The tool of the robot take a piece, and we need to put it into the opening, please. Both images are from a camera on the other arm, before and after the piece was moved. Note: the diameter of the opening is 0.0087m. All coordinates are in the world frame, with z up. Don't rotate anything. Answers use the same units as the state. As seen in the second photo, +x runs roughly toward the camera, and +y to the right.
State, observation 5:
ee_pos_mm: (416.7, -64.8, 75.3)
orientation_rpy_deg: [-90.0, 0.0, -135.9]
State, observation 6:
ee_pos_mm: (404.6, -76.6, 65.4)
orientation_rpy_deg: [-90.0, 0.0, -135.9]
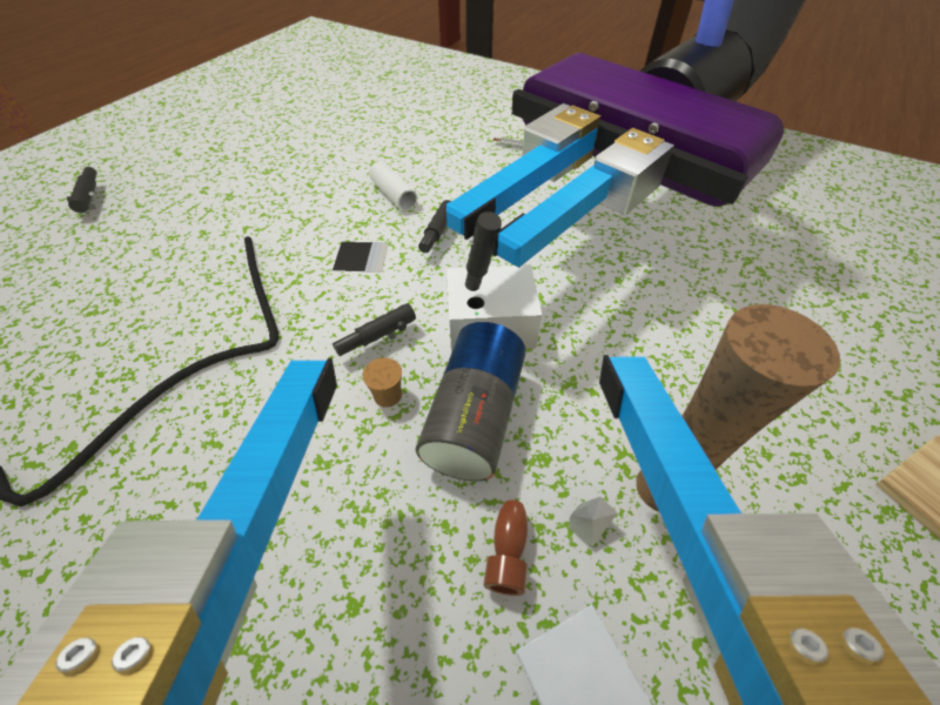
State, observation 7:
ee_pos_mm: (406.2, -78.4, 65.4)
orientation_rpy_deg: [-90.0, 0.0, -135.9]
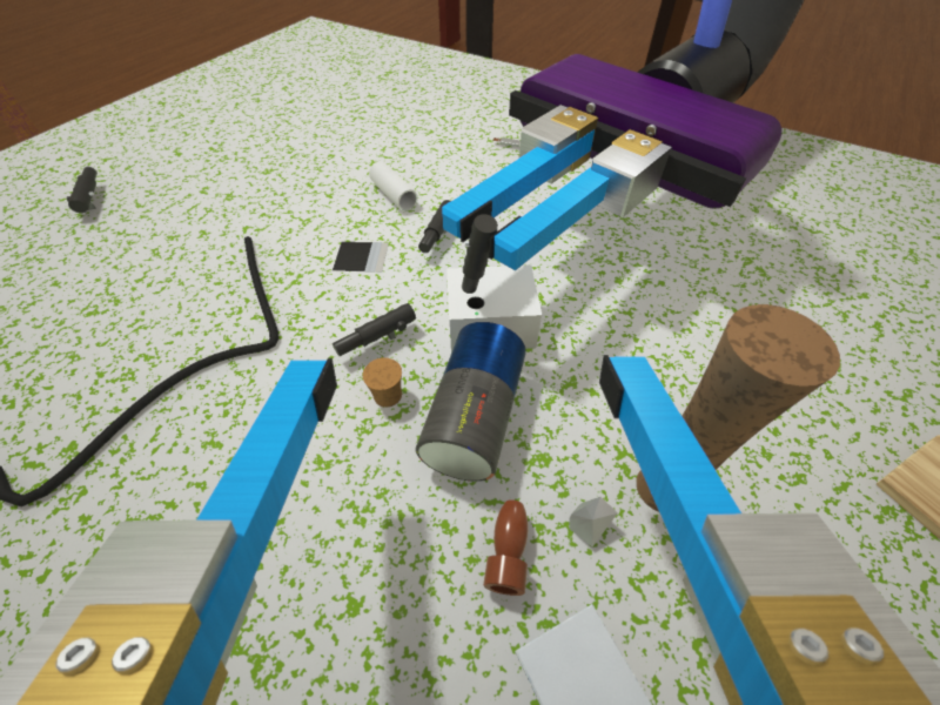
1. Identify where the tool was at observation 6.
(404.6, -76.6, 65.4)
